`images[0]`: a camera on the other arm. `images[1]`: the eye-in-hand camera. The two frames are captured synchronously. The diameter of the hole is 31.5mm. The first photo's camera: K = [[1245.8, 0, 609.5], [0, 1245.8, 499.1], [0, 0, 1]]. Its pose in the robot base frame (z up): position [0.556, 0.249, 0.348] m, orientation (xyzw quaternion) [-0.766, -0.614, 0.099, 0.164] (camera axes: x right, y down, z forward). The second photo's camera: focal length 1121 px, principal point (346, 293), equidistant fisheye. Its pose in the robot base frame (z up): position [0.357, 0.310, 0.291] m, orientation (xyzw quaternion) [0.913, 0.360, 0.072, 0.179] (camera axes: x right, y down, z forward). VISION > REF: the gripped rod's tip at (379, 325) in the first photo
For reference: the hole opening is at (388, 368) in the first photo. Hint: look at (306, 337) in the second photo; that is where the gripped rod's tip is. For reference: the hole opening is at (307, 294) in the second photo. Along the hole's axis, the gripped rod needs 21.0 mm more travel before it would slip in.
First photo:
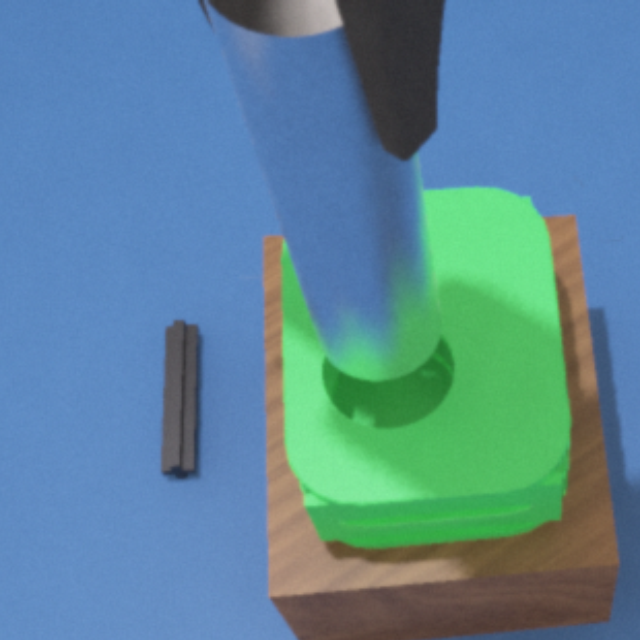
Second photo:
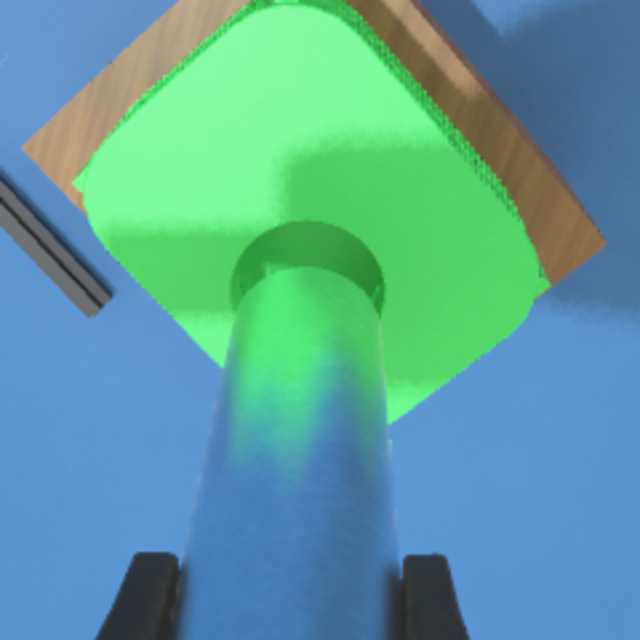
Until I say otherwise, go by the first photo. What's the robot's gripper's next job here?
It's lined up and straight, so slide it straight in.
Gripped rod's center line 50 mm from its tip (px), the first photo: (347, 189)
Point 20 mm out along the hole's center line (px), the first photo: (378, 326)
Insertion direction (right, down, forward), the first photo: [-0.05, 0.37, 0.93]
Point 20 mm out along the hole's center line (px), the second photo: (304, 335)
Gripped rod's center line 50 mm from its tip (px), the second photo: (296, 480)
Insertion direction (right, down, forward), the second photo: [0.00, -0.38, 0.93]
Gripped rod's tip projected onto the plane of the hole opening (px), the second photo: (309, 293)
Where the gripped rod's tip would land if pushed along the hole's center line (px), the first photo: (390, 369)
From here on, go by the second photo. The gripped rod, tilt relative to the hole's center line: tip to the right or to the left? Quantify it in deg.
Left, 0.1 degrees
